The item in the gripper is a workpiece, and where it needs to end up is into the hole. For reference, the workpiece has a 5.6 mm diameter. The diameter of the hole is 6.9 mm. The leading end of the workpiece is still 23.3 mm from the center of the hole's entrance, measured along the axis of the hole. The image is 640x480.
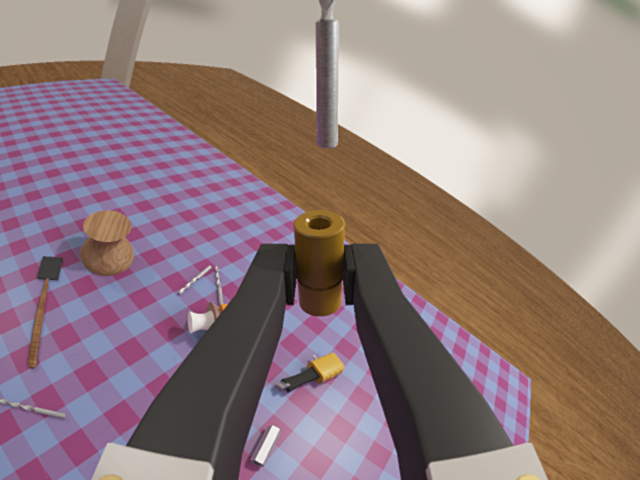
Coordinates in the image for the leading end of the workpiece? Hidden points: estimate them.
(327, 145)
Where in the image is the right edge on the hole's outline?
(330, 222)
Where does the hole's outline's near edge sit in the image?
(318, 228)
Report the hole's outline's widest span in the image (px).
23 px
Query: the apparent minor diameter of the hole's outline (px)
12 px
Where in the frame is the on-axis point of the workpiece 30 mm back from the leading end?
(327, 31)
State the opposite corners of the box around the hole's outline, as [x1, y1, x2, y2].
[307, 216, 330, 228]
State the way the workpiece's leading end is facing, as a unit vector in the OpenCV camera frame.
[0.01, 0.81, 0.58]
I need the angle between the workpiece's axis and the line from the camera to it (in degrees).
71°
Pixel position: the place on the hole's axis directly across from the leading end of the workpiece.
(317, 147)
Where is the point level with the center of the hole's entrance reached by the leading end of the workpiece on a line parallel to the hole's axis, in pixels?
(327, 220)
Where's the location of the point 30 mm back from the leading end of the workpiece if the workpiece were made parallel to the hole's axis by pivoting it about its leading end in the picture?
(326, 31)
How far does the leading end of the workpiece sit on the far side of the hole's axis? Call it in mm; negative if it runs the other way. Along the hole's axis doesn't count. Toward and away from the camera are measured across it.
1.1
